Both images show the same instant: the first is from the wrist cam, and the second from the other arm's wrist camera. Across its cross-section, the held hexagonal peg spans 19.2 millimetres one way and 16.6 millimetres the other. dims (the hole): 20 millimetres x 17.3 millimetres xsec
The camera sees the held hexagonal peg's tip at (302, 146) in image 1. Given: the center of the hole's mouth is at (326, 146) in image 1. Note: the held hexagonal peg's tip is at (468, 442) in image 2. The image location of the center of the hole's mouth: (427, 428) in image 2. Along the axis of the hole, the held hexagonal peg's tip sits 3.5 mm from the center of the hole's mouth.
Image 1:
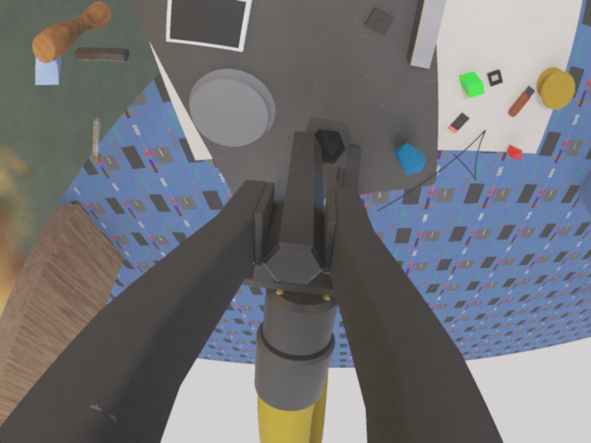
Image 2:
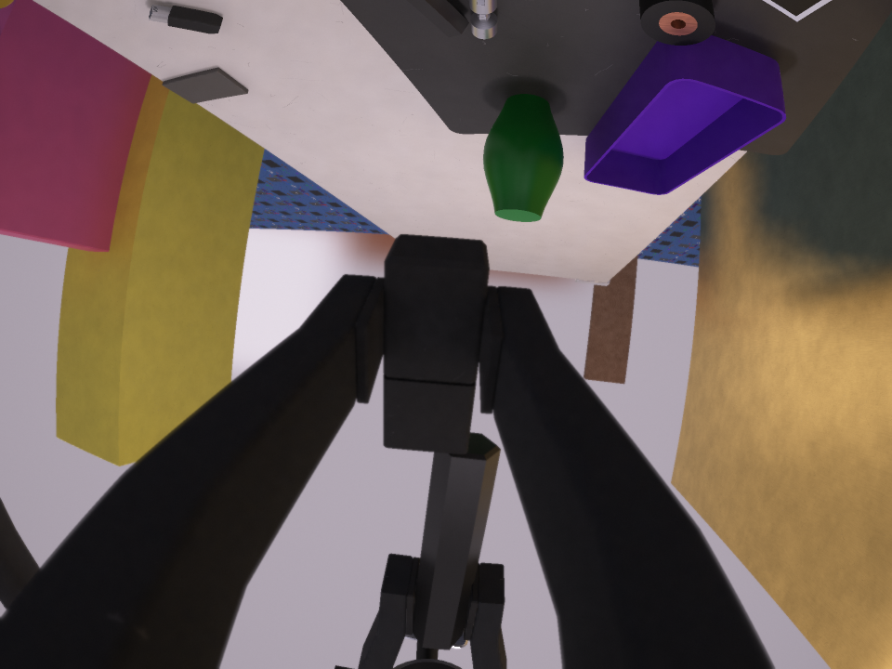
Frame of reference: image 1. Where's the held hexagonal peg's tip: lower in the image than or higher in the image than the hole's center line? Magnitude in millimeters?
Higher, 0.6 mm

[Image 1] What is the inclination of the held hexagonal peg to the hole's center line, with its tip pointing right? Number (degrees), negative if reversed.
-1

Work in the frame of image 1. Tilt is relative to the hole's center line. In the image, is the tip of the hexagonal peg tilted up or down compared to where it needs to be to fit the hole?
up

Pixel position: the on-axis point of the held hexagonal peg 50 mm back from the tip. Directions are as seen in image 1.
(298, 202)

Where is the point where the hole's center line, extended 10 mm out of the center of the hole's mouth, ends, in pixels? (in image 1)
(327, 150)

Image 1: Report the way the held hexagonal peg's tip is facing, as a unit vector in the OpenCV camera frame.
[0.05, -0.62, 0.78]

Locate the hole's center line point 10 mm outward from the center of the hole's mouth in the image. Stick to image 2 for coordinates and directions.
(426, 453)

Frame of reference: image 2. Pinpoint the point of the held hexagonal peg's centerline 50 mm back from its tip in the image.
(447, 572)

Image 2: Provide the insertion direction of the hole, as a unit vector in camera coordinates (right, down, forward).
[0.07, -0.88, -0.47]

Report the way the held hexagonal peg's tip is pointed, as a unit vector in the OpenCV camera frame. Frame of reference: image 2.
[0.12, -0.97, -0.22]

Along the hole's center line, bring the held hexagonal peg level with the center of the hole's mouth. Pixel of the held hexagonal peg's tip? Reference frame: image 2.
(469, 433)

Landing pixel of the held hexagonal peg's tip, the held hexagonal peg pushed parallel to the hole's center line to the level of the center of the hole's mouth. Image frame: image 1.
(303, 145)

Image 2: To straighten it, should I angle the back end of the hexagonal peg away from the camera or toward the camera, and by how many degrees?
Away from the camera, 15 degrees

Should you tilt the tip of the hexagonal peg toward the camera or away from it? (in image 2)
toward
